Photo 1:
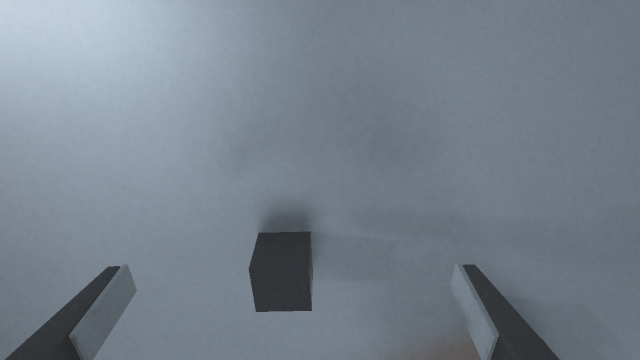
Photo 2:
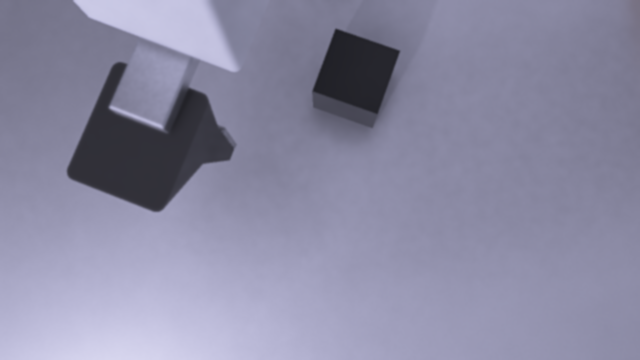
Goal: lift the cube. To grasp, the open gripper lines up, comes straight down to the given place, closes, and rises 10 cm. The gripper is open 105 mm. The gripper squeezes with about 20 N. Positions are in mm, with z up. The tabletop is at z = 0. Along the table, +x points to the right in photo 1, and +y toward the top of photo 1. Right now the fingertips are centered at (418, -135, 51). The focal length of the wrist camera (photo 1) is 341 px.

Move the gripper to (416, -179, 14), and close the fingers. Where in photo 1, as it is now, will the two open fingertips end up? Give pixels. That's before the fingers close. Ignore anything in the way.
(188, 291) and (404, 290)

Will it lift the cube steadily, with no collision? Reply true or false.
true
